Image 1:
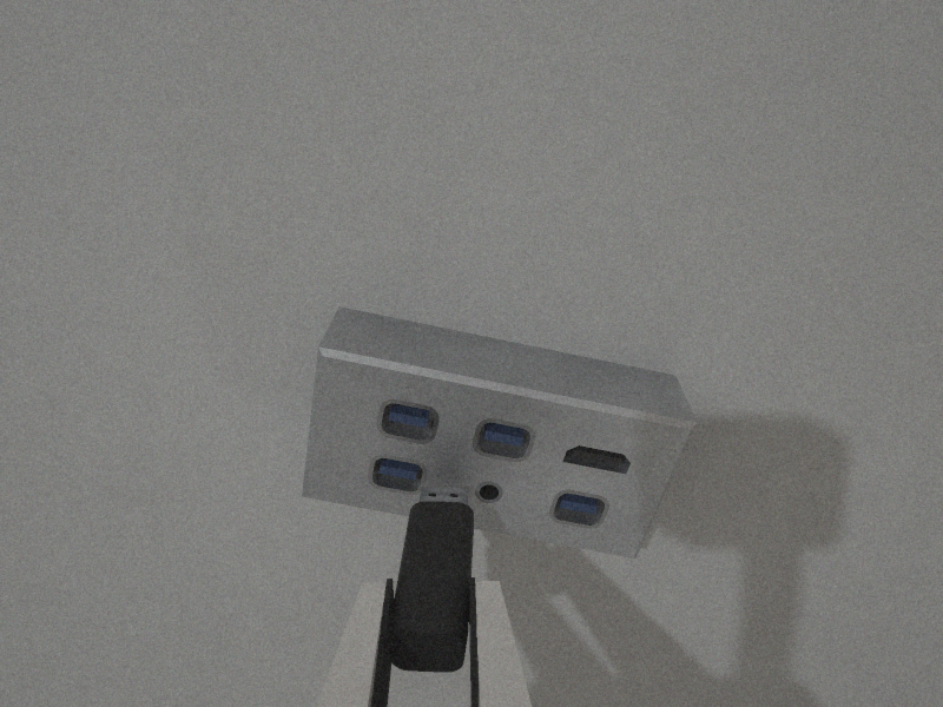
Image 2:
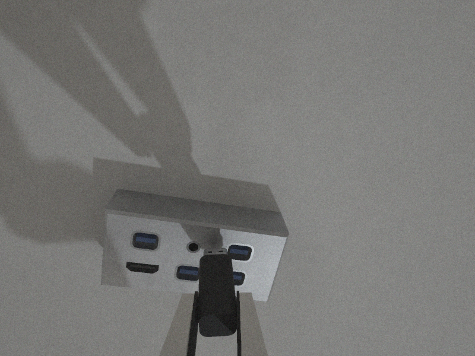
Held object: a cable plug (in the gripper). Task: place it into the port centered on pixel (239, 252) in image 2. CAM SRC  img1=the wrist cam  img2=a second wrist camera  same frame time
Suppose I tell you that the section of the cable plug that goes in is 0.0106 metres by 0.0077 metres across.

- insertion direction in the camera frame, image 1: [0.04, -0.48, 0.88]
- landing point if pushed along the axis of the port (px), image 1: [446, 486]
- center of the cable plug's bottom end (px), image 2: [215, 254]
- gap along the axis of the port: 4.5 mm
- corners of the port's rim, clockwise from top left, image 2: [229, 243], [252, 246], [249, 261], [225, 258]
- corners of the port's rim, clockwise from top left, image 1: [375, 456], [424, 465], [418, 493], [370, 484]
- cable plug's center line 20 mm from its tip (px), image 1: [436, 567]
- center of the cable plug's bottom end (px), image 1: [444, 499]
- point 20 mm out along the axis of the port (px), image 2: [243, 282]
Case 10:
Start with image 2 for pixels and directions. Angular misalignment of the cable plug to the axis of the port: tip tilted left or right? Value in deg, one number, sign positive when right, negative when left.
0
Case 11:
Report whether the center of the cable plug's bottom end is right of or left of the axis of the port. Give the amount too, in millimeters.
10.8 mm left
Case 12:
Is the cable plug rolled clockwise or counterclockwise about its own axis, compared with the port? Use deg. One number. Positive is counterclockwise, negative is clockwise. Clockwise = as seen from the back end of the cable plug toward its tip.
12
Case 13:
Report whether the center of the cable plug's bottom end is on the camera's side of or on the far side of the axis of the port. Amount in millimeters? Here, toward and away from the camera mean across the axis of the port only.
3.5 mm to the camera's side
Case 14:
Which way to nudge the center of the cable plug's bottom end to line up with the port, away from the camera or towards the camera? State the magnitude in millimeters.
3.5 mm away
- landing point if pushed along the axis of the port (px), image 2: [215, 248]
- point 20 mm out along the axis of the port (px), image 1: [383, 538]
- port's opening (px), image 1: [397, 475]
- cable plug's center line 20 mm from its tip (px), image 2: [216, 286]
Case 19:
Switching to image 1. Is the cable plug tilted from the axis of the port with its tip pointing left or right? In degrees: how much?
0°
